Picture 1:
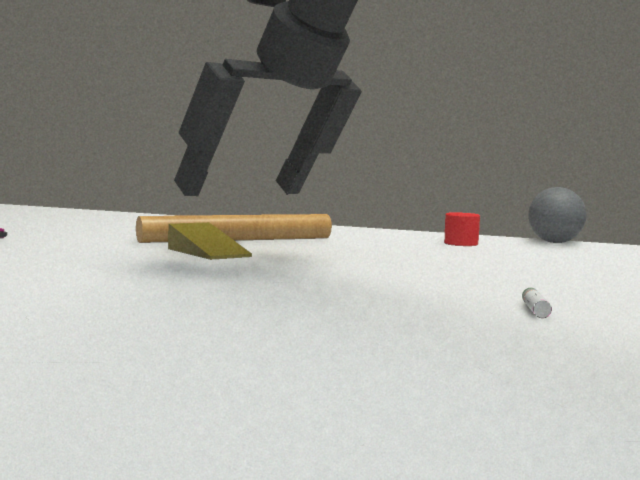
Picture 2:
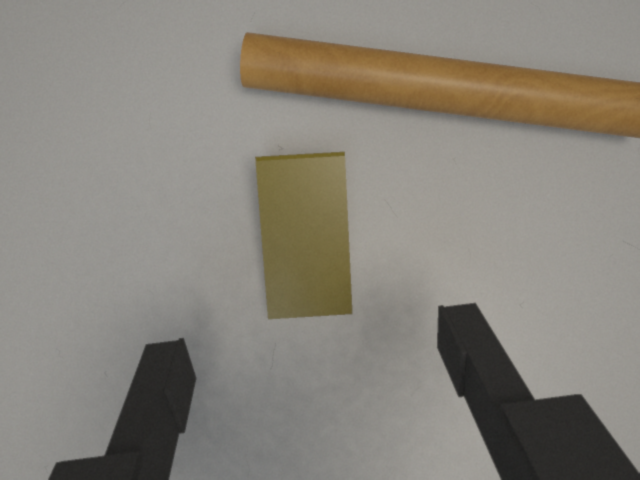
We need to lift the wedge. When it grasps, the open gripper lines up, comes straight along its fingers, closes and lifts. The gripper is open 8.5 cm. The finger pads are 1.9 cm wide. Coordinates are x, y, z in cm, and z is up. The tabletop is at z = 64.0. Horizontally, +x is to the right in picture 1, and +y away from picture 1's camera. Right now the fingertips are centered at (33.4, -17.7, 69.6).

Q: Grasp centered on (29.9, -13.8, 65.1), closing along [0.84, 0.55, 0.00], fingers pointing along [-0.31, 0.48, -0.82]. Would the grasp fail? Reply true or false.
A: false
